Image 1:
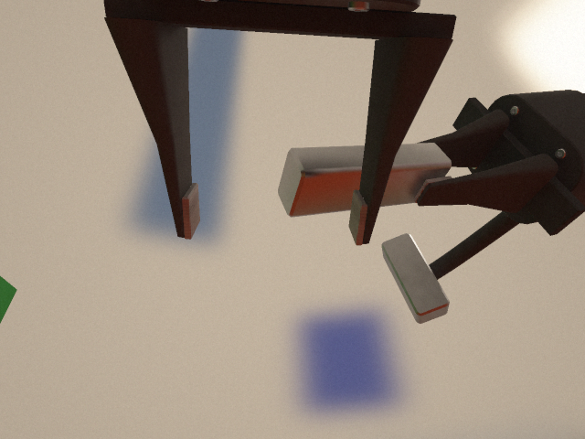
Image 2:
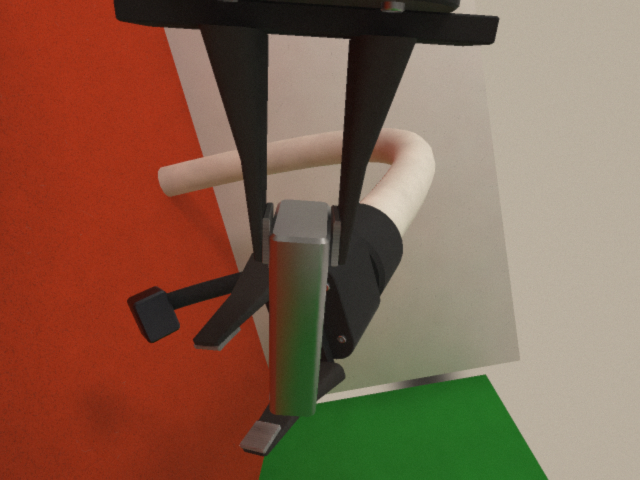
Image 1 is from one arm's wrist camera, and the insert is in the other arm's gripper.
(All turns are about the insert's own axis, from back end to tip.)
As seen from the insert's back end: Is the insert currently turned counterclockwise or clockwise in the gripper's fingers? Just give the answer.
clockwise
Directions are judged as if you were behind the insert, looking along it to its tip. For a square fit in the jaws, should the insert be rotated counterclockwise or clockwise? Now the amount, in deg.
counterclockwise, 3°
